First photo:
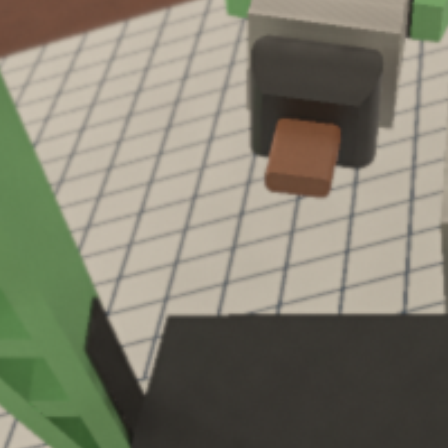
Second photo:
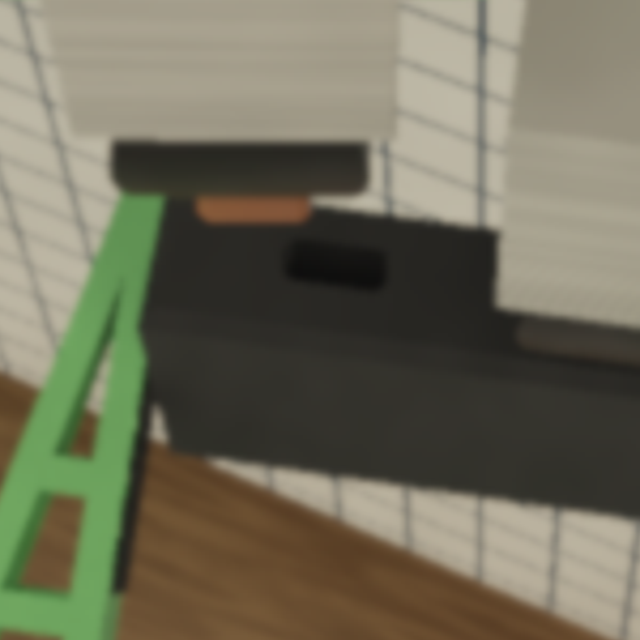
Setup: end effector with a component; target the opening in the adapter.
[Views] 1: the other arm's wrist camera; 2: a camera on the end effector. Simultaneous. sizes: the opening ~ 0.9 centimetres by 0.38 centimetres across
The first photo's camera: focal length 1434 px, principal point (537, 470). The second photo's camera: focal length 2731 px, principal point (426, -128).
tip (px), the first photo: (297, 185)
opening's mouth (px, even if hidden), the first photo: (315, 355)
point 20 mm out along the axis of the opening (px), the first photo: (331, 251)
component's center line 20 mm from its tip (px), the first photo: (315, 102)
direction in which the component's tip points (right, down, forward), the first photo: [0.00, 0.70, -0.71]
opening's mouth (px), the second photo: (335, 264)
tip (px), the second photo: (255, 203)
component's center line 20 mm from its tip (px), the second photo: (243, 87)
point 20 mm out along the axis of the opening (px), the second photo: (327, 169)
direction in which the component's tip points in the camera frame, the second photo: [-0.01, 0.50, 0.87]
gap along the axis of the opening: 25.8 mm
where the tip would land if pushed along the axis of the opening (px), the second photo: (272, 324)
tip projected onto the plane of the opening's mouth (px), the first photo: (272, 315)

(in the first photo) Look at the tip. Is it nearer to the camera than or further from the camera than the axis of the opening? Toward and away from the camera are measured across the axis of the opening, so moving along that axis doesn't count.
nearer

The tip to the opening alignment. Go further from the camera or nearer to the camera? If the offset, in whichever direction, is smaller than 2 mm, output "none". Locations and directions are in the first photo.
further

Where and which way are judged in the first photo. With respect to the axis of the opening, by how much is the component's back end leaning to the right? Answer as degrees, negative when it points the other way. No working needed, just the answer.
1

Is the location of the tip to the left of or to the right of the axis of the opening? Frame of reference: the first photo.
left

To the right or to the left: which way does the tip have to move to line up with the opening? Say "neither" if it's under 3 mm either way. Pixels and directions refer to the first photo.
right

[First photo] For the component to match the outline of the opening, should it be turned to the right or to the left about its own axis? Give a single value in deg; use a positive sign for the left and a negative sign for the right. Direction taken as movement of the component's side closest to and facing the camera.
8
